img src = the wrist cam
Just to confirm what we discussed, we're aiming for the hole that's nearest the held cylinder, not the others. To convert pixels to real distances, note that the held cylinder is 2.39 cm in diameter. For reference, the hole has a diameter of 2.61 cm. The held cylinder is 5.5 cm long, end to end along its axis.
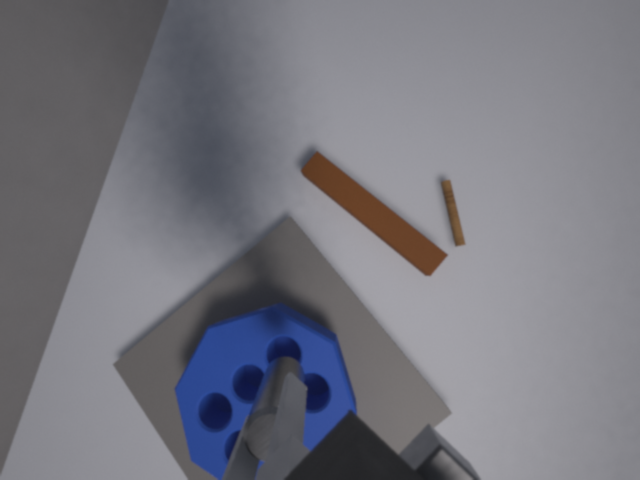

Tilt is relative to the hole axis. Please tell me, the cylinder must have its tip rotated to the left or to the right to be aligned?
To the right.
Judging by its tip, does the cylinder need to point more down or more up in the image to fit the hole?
down
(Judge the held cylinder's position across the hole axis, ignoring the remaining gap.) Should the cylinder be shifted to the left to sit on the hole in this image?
Yes
